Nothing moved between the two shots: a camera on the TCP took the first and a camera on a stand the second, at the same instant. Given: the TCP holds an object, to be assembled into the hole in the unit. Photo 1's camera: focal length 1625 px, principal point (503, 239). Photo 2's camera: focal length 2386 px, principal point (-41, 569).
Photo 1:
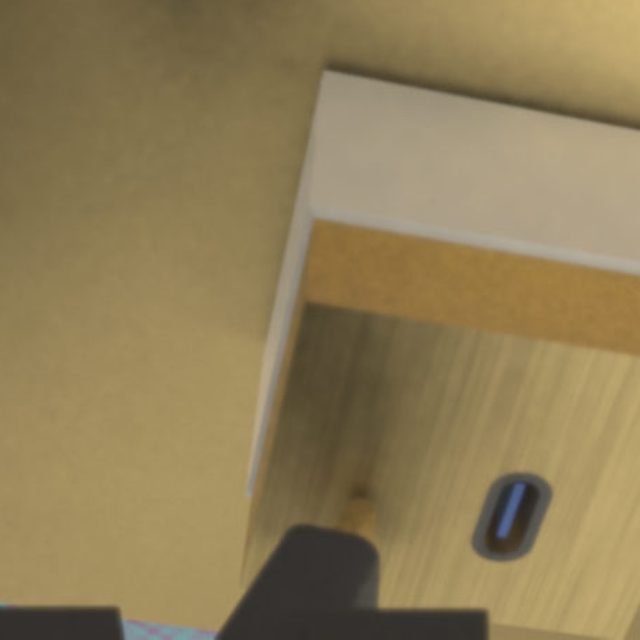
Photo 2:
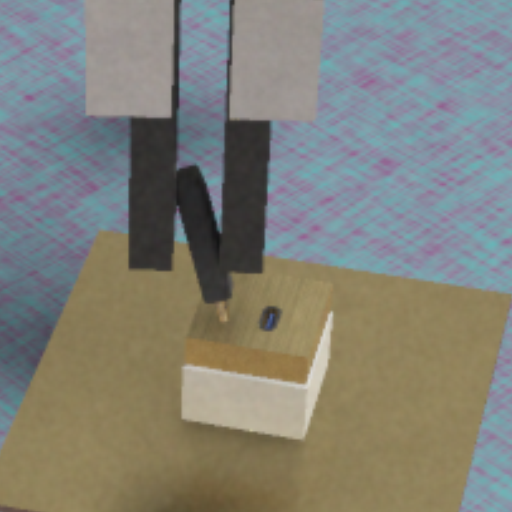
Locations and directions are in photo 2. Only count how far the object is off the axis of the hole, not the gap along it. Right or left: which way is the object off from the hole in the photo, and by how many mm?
Left, 12.3 mm

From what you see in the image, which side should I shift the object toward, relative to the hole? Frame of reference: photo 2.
The right

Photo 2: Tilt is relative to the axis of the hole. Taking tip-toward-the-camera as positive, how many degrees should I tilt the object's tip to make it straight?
-15 degrees

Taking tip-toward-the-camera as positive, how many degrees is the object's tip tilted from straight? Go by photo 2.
15 degrees

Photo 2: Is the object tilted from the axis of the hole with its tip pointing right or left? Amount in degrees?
right, 16 degrees

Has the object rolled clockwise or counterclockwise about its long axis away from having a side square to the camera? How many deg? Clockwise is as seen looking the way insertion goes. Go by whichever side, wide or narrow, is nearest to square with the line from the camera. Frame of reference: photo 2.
Unclear from this view: probably between 34 degrees clockwise and 3 degrees clockwise. A closer look or another angle would help.

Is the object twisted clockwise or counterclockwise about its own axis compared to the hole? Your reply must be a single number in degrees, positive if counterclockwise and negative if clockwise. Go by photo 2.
12

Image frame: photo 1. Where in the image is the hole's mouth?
(511, 518)

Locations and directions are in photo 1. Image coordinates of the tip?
(361, 538)

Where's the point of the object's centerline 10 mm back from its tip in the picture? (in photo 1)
(319, 610)

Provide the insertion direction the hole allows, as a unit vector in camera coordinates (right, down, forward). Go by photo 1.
[-0.03, -0.63, 0.78]

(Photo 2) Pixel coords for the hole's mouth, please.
(269, 318)

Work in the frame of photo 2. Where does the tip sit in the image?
(225, 316)

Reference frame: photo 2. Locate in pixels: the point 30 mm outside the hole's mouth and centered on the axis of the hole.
(275, 232)

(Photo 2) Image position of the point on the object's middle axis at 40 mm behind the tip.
(189, 185)

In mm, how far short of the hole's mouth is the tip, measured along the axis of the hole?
1.2 mm

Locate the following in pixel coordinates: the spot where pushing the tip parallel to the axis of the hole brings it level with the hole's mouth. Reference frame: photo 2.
(225, 320)

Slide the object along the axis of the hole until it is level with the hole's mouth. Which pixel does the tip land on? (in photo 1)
(361, 527)

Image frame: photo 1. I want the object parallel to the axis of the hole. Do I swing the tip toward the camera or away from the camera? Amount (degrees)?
toward, 15 degrees

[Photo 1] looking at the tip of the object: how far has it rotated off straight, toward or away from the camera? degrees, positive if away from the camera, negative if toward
+15°
